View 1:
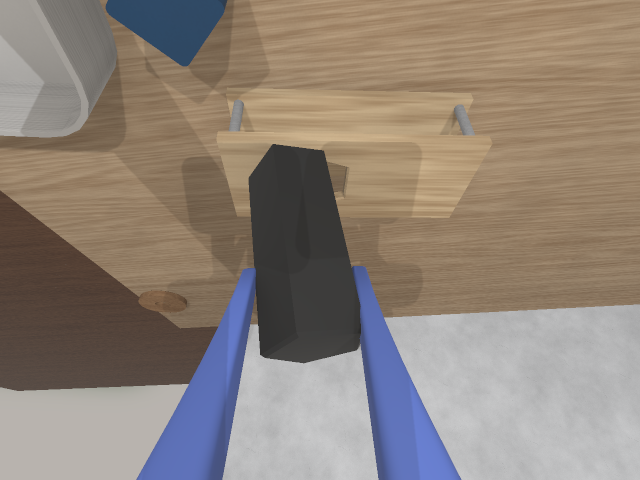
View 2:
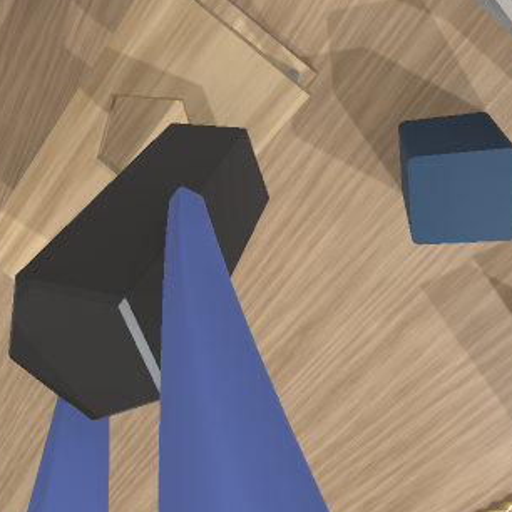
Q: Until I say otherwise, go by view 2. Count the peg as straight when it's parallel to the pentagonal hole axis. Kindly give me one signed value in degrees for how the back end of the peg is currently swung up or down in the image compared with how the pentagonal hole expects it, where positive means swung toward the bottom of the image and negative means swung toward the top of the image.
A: +6°
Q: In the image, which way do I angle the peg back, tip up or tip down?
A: Tip down
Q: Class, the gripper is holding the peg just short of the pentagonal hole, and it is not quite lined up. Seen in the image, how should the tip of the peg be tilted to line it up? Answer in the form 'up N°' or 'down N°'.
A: down 6°
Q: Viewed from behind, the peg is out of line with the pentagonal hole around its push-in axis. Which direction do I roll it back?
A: Clockwise
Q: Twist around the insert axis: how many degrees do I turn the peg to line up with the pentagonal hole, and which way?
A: 2°, clockwise
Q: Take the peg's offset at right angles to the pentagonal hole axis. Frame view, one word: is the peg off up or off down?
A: down
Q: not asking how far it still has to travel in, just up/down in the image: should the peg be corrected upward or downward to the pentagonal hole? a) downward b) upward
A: b
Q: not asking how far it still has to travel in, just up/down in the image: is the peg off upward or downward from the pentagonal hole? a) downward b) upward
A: a
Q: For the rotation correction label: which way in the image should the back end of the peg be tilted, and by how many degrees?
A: Right, 5°
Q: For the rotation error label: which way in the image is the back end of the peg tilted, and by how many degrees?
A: Left, 5°
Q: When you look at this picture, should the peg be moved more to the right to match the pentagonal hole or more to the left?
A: left
